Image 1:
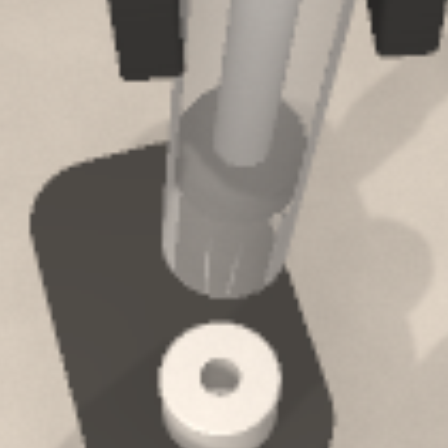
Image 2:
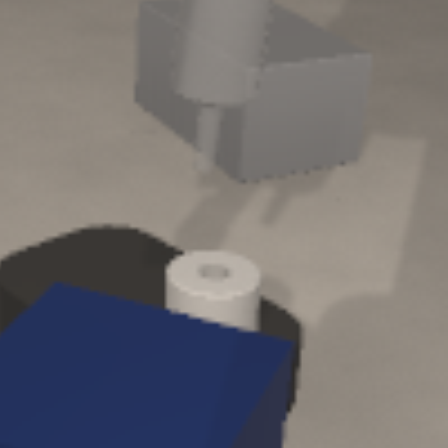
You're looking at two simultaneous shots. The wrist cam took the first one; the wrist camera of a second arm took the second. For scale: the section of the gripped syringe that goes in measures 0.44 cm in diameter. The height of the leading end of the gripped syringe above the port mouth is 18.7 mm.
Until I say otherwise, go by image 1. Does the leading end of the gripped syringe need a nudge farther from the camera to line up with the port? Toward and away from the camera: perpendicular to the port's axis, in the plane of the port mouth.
no
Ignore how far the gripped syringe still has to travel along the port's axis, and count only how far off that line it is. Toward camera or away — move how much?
5.7 mm toward the camera.
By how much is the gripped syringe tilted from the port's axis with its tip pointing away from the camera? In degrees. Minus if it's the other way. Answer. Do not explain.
2
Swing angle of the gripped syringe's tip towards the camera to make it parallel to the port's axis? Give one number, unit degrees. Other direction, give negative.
2
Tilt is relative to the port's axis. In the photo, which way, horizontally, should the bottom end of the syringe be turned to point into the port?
Right
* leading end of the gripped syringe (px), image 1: (217,287)
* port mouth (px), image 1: (220,376)
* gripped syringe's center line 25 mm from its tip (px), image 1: (230,207)
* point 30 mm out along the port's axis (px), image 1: (223,291)
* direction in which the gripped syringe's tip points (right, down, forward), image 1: [-0.09, 0.44, 0.89]
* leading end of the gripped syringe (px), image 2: (203,167)
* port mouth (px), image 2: (214,271)
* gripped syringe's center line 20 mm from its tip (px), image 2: (217,63)
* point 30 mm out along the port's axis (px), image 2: (225,120)
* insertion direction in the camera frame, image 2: [-0.07, 0.89, 0.45]
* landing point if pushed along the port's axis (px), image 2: (197,258)
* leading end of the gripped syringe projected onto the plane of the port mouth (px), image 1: (216,340)
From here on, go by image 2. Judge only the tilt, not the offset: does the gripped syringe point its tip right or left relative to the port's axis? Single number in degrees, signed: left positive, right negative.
4
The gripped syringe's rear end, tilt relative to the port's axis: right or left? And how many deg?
4 deg right
